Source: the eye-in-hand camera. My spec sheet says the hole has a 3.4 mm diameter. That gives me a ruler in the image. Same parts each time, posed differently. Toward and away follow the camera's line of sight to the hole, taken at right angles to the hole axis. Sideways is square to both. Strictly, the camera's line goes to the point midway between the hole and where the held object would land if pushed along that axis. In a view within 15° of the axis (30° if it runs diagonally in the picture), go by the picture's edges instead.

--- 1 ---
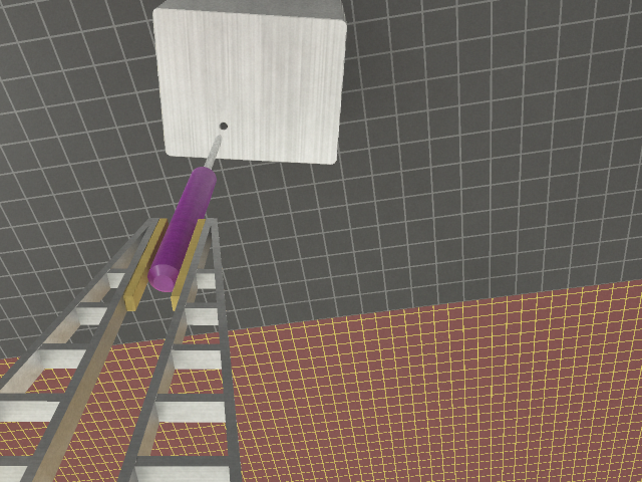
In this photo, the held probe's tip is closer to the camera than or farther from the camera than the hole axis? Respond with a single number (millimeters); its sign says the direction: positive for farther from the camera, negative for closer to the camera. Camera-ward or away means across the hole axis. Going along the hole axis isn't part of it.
0
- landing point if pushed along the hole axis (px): [223, 126]

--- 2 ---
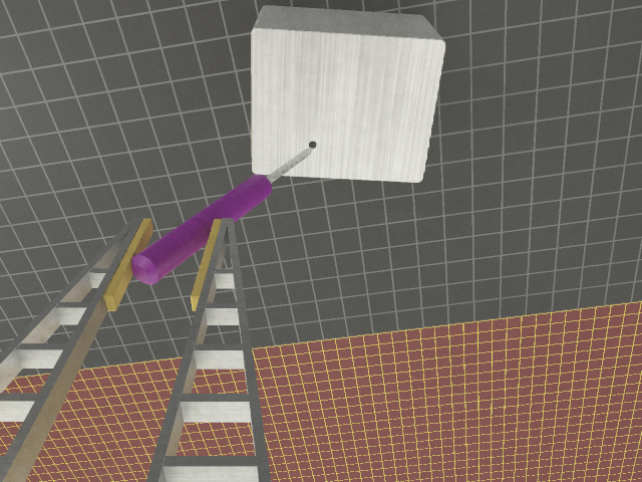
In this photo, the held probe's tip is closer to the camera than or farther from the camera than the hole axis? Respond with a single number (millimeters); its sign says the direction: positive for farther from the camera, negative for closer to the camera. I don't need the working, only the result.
-3
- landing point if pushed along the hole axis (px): [312, 138]

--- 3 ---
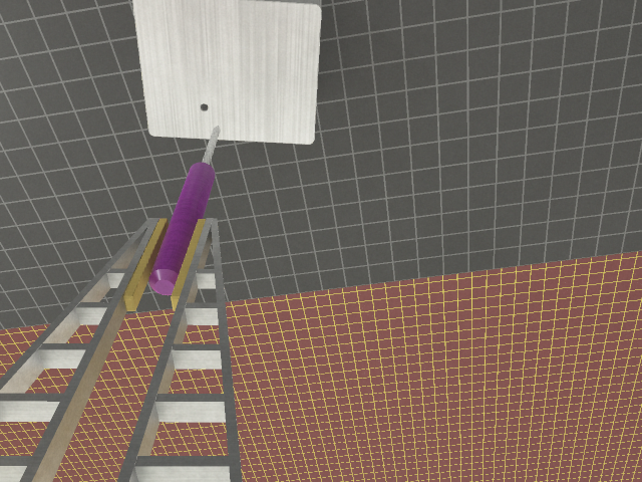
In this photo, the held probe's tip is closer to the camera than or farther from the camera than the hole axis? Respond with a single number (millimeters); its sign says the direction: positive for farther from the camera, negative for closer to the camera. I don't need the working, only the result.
-5
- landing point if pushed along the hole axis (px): [225, 105]

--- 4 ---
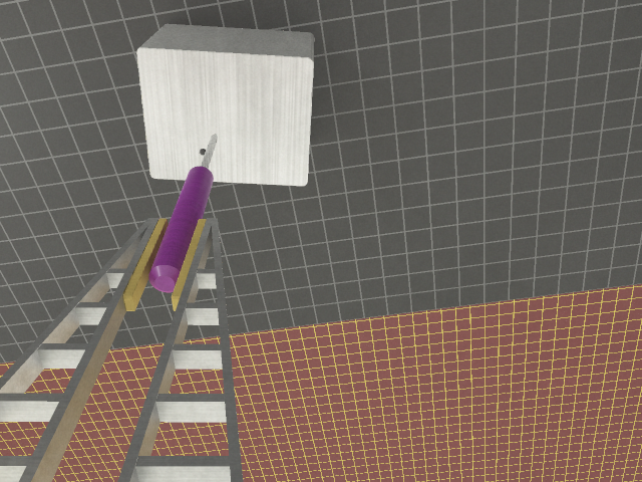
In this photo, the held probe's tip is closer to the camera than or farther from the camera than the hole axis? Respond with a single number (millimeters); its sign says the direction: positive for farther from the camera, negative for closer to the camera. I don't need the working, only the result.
-22
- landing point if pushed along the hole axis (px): [223, 113]

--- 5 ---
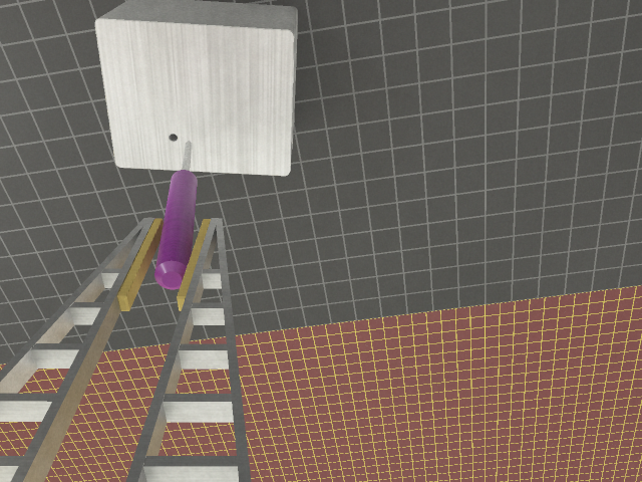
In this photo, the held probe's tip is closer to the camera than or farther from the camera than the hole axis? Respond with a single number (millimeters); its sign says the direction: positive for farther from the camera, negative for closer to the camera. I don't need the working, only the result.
-4
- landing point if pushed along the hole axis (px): [190, 137]

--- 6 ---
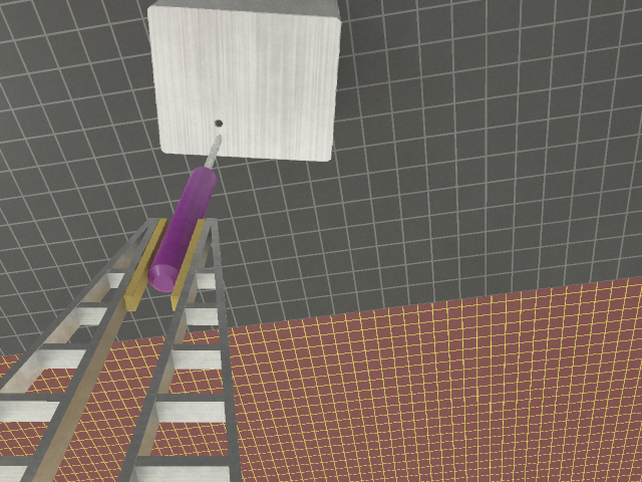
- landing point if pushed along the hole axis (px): [224, 125]
